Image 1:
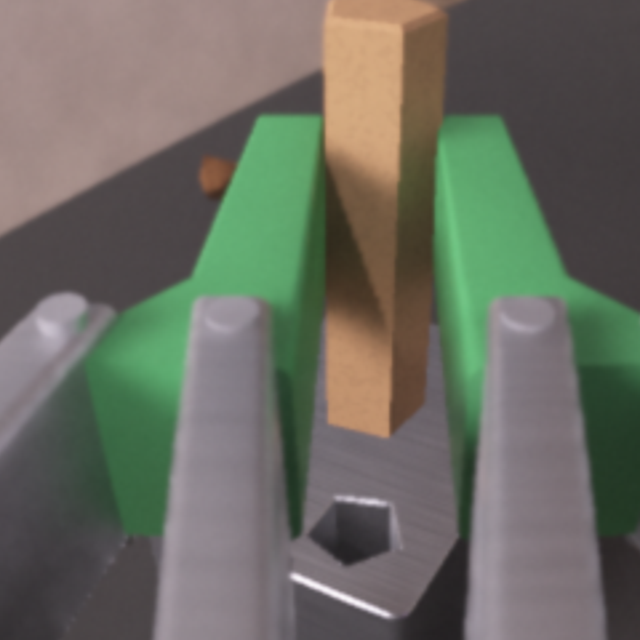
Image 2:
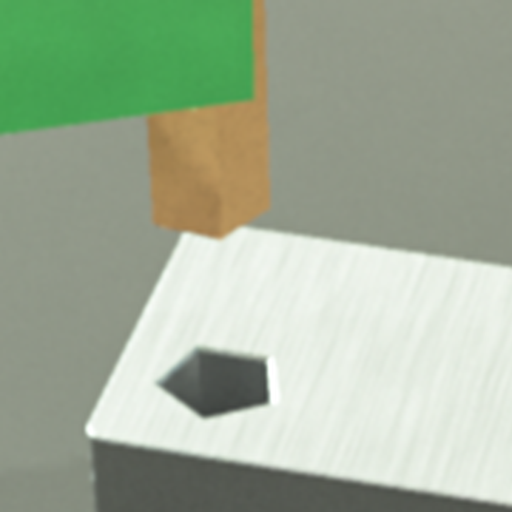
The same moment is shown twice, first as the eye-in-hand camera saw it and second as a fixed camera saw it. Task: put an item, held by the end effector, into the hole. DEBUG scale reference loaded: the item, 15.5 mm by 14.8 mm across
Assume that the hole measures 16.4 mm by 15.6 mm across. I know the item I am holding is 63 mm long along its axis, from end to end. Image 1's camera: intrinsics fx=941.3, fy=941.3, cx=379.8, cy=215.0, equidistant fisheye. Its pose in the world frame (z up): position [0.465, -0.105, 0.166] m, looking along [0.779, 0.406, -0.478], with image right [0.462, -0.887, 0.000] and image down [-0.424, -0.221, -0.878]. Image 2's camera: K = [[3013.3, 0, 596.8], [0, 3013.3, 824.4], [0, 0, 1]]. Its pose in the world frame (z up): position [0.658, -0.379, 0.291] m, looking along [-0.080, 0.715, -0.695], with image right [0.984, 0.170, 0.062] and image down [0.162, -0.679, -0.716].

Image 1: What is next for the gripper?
Roll the item 27 degrees clockwise, as seen from its top. Move the item 3.0 mm to the left and 1.7 mm away from the viewer. Then push it straight in.

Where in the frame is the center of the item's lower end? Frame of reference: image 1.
[371, 407]

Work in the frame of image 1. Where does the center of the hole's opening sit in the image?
[355, 528]

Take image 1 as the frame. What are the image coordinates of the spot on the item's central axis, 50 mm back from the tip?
[378, 105]

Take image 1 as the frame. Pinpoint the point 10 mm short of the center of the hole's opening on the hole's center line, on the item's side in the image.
[354, 489]

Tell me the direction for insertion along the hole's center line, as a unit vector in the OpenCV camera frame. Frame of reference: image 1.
[0.00, 0.88, 0.48]

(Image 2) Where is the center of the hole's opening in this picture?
[220, 381]

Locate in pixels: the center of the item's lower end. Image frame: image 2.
[207, 210]

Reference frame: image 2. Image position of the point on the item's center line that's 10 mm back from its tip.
[205, 144]

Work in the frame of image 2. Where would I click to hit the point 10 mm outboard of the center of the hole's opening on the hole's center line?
[218, 321]

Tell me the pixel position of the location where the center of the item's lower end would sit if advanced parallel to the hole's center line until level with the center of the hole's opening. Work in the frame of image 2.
[213, 395]

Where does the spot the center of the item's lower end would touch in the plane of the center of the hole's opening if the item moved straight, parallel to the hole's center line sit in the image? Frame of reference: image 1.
[372, 535]

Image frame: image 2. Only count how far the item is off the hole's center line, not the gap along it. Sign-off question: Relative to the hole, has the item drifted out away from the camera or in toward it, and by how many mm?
In toward the camera, 3.3 mm

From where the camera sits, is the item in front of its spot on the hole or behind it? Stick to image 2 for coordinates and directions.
in front
